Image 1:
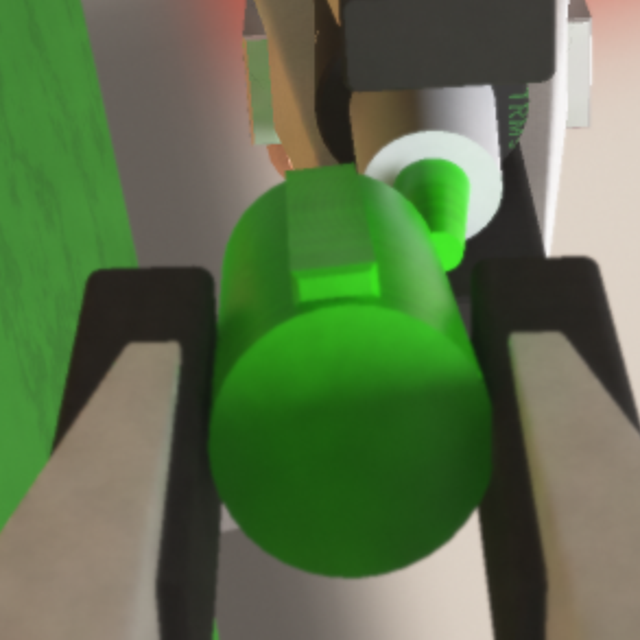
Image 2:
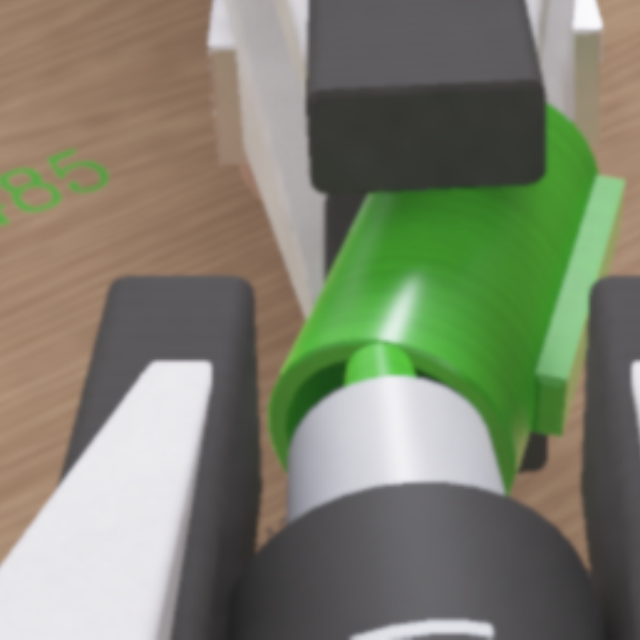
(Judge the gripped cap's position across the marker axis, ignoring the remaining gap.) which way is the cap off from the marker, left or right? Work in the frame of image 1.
left
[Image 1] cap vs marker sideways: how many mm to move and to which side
10 mm, right
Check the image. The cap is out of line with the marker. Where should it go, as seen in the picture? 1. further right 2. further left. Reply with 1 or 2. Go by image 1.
1
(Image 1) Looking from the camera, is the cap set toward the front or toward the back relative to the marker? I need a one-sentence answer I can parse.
It is set toward the front.
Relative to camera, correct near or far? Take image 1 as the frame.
Far
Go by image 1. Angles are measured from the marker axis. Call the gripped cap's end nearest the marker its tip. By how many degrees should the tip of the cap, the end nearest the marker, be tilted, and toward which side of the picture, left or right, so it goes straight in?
3° to the right
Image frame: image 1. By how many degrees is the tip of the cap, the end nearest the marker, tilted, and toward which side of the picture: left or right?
3° to the left
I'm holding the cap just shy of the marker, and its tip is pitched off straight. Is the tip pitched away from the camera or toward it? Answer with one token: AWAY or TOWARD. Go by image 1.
AWAY
